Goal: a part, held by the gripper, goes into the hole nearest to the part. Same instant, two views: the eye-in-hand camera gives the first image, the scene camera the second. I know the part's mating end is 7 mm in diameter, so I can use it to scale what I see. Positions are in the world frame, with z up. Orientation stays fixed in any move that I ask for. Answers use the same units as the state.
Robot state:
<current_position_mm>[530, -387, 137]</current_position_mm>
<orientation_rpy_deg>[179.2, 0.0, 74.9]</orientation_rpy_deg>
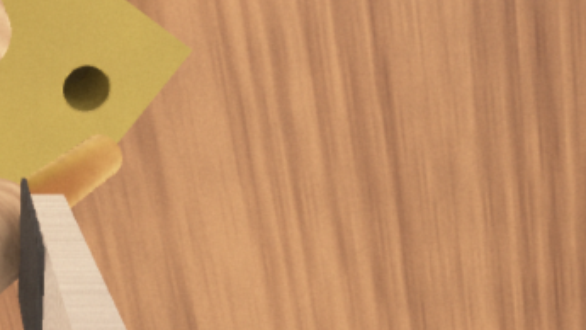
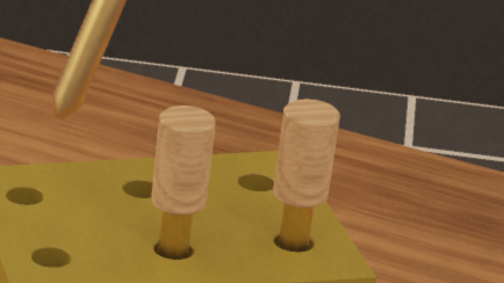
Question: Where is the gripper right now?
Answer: [530, -387, 137]

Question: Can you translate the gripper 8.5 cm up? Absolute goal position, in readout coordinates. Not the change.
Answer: [530, -387, 222]
